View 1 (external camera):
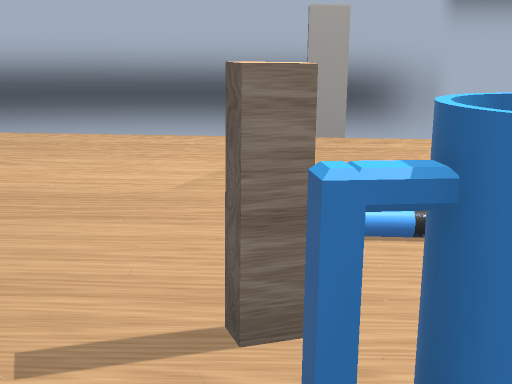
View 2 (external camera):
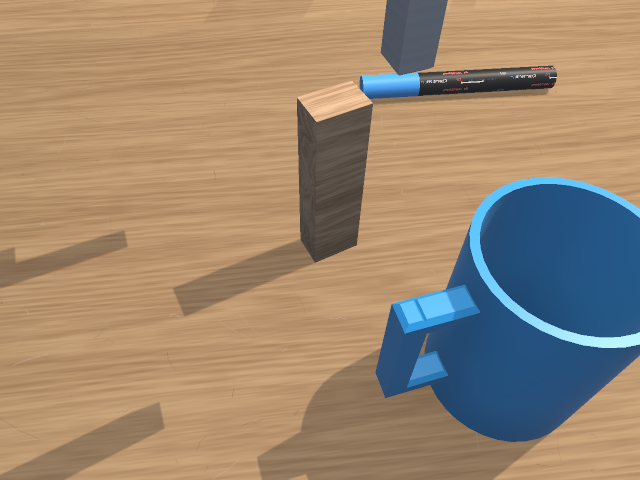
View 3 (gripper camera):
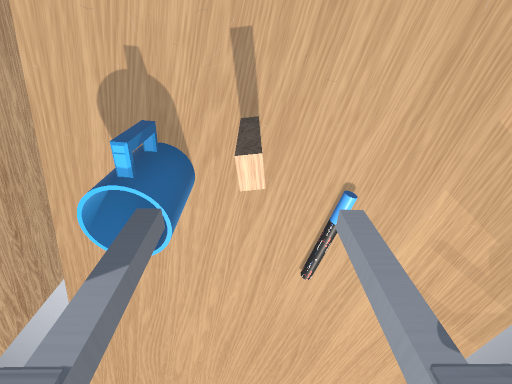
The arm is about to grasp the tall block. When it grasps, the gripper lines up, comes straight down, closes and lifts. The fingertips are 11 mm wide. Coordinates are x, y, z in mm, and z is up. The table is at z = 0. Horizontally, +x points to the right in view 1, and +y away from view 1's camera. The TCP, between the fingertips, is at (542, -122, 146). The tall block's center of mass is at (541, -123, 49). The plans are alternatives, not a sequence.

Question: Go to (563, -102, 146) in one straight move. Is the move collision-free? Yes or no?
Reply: Yes

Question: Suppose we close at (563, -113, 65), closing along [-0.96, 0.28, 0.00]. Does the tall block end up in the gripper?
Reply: No

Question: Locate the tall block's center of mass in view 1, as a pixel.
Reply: (268, 203)

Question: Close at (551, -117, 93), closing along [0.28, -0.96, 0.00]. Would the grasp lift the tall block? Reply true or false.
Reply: true

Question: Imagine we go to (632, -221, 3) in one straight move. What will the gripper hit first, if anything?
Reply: The mug

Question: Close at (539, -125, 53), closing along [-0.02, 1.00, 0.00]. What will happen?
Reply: It's held firmly, and lifts cleanly.

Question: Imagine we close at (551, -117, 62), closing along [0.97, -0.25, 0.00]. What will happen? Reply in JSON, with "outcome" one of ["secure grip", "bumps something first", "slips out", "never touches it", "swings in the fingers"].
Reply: {"outcome": "slips out"}

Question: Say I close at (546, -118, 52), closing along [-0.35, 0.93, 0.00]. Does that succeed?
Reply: Yes

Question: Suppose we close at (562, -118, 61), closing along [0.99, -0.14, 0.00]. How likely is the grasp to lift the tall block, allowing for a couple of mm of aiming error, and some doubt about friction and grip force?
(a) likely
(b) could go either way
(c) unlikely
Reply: b

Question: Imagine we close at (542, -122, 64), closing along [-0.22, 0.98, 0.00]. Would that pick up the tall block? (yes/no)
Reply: yes

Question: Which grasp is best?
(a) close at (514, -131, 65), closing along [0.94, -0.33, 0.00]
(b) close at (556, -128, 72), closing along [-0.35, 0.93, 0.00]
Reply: (b)

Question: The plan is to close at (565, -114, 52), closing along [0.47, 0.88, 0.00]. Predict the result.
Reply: A finger catches its edge, and pushes it aside.
